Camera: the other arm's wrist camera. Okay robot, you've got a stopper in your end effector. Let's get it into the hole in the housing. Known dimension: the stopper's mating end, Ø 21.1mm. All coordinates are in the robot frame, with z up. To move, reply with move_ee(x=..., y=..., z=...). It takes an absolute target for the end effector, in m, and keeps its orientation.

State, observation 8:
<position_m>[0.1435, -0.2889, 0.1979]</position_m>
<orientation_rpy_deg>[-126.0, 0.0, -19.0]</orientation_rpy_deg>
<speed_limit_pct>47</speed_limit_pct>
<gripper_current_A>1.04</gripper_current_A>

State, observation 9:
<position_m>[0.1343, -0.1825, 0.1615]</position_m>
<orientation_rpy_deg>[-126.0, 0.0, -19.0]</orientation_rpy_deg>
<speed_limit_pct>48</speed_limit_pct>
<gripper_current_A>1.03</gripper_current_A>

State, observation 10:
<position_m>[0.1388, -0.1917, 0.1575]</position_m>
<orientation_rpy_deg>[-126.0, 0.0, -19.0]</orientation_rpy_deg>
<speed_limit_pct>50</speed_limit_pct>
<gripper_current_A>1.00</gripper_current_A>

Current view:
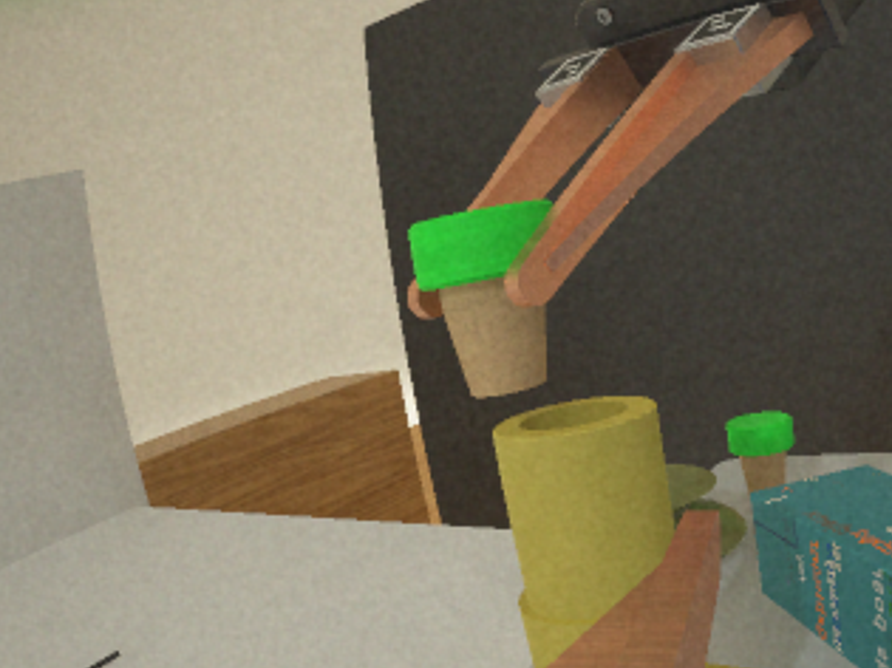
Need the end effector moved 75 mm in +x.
move_ee(x=0.2138, y=-0.1917, z=0.1575)

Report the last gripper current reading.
1.00 A
